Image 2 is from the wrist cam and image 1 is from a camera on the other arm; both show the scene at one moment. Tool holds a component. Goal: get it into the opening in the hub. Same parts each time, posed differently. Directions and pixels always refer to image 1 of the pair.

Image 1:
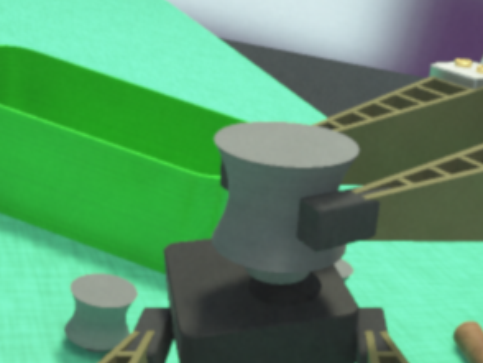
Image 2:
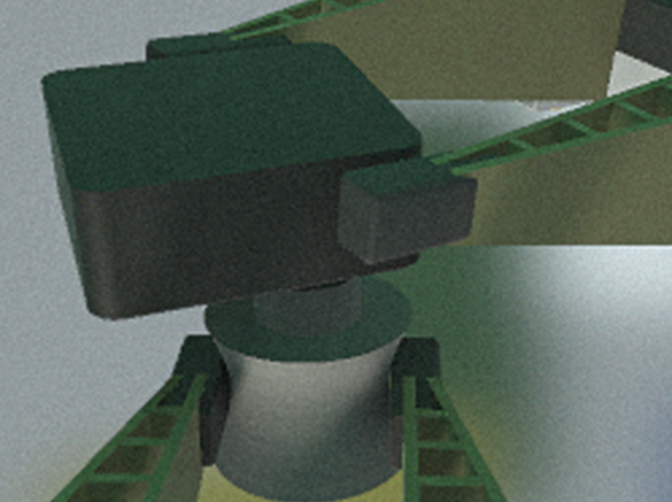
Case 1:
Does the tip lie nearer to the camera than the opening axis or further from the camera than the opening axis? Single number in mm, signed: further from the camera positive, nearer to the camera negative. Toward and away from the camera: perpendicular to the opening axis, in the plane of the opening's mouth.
-4
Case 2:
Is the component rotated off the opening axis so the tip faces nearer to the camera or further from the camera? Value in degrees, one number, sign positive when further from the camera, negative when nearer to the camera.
-3
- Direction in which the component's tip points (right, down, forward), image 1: [-0.09, 0.89, 0.44]
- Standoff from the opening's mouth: 7 mm

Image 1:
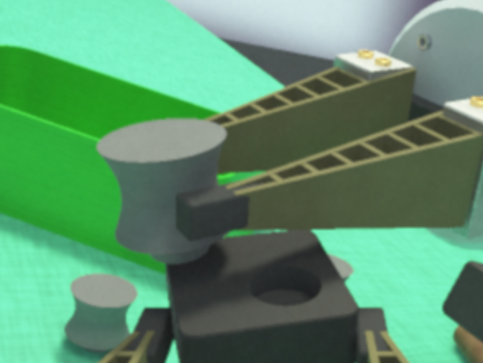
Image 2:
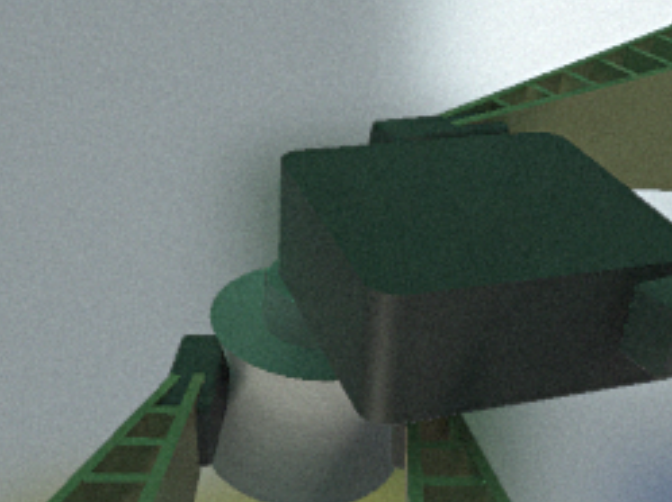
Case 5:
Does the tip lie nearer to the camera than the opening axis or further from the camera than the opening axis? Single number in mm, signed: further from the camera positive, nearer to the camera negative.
+17
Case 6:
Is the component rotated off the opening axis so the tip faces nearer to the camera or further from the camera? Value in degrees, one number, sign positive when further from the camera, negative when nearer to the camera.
-1
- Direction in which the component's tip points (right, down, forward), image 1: [0.05, 0.88, 0.47]
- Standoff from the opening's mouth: 1 mm
